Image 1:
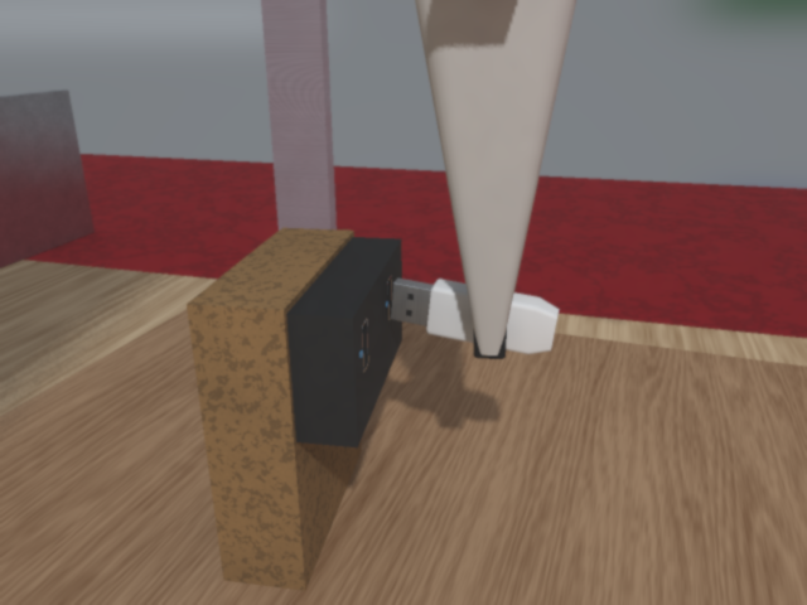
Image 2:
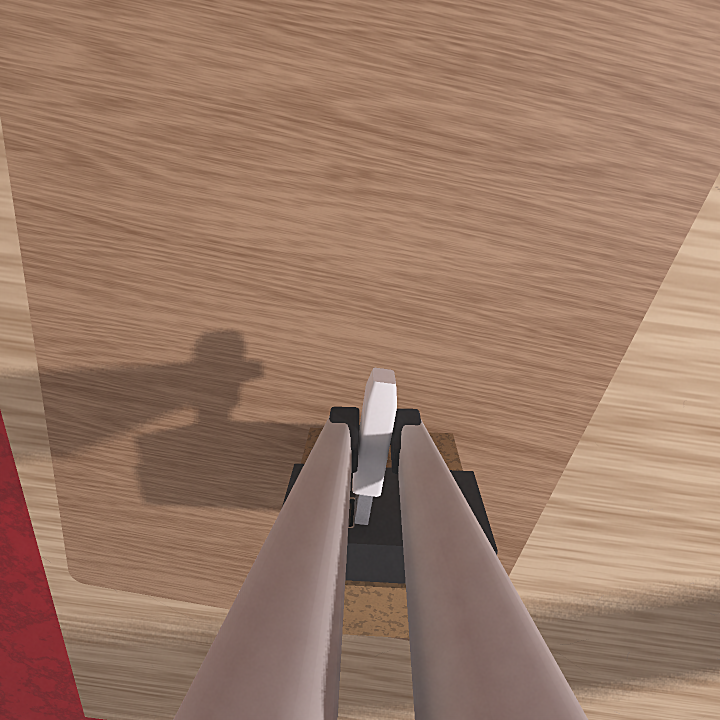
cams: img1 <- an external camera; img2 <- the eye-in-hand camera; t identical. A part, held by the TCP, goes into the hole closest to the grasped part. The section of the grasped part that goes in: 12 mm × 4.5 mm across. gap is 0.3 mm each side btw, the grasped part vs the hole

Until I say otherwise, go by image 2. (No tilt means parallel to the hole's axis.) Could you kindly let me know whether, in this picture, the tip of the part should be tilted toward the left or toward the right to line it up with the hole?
The tip should be tilted toward the right.
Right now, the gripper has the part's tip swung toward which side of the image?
Left
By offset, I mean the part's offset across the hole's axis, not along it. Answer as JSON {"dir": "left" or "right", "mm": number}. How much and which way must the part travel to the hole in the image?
{"dir": "left", "mm": 4.9}
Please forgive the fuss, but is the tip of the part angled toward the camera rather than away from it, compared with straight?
Yes
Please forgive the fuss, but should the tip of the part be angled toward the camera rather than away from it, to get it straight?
No
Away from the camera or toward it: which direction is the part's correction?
Away from the camera.
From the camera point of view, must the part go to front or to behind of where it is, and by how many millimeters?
To behind, 2.1 mm
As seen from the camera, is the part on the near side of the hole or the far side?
near
